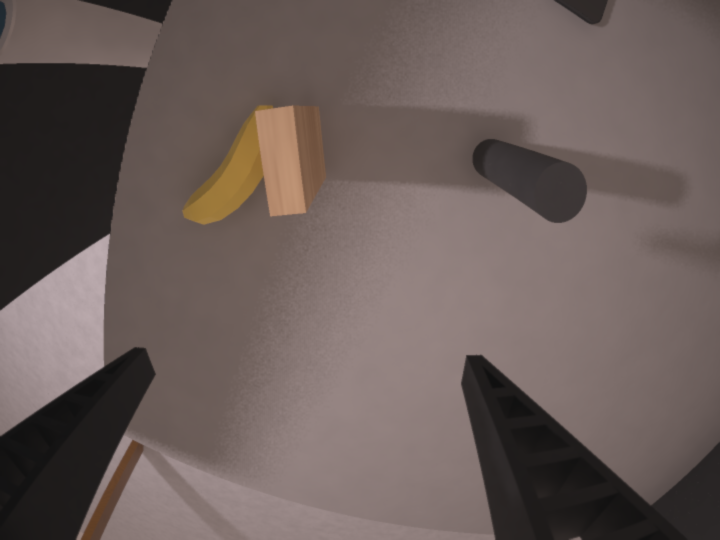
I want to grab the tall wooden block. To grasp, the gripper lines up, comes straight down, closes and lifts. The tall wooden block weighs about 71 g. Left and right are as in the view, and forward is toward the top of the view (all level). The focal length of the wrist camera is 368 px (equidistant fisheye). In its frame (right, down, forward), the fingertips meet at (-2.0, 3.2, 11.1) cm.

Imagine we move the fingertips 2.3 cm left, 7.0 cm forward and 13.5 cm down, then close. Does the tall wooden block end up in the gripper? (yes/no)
yes

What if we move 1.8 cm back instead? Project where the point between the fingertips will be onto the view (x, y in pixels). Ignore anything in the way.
(300, 409)

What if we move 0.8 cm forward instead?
(291, 350)
